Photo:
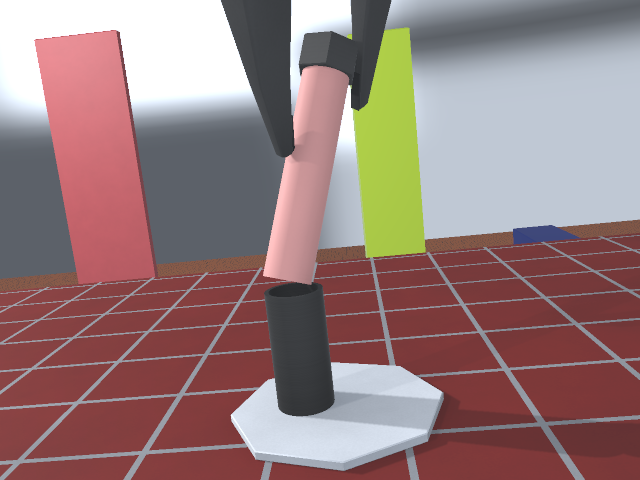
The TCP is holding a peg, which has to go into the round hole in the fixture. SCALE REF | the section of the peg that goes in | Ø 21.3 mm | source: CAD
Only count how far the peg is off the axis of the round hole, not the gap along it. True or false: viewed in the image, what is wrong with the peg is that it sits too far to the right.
False
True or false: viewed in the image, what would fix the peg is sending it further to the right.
True
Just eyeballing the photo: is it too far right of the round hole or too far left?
It's too far left.
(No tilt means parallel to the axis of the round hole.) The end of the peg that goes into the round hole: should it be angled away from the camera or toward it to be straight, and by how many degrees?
Away from the camera, 14°
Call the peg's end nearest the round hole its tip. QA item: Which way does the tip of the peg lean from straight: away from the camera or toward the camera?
The tip leans 14° toward the camera.
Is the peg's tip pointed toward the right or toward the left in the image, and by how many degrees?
Toward the left, 17°
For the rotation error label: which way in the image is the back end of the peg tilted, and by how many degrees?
Right, 17°
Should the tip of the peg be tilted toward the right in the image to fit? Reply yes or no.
yes
